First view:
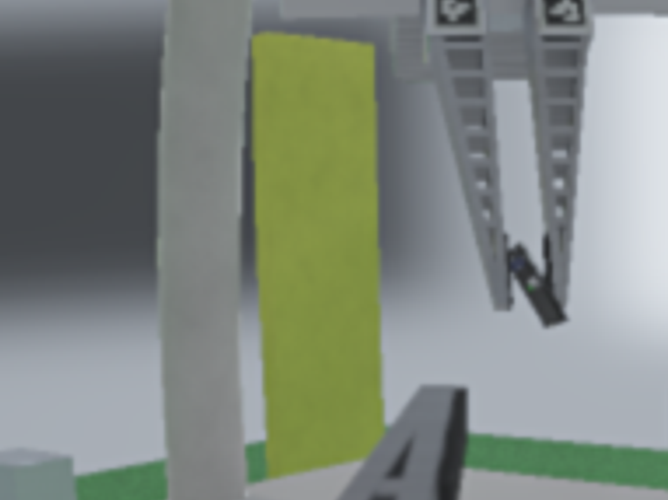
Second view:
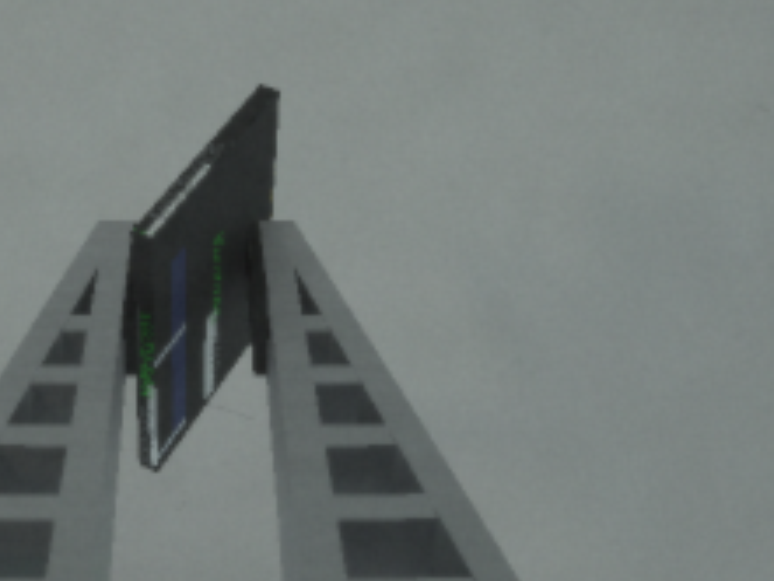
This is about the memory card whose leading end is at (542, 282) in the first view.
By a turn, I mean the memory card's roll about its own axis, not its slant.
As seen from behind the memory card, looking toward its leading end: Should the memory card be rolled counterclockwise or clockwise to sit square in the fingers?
Counterclockwise
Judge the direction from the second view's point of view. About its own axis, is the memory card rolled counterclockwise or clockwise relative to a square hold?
Clockwise
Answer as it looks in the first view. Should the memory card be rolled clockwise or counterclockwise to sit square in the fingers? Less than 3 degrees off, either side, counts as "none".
Clockwise
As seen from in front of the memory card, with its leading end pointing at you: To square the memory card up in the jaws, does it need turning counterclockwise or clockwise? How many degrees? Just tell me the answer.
Clockwise, 29 degrees
